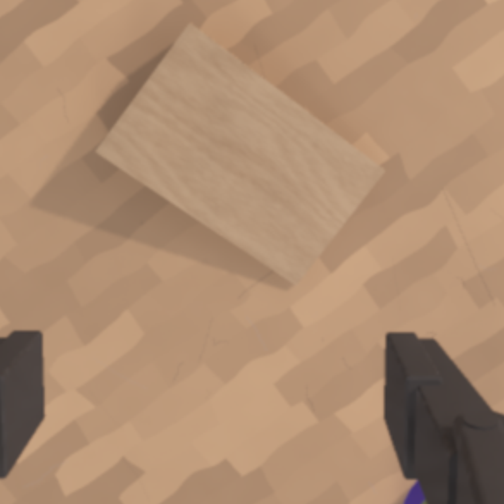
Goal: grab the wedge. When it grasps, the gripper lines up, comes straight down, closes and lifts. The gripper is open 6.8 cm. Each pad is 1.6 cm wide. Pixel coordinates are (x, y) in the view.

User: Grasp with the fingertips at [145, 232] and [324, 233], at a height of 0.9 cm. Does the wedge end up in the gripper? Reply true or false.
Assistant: false
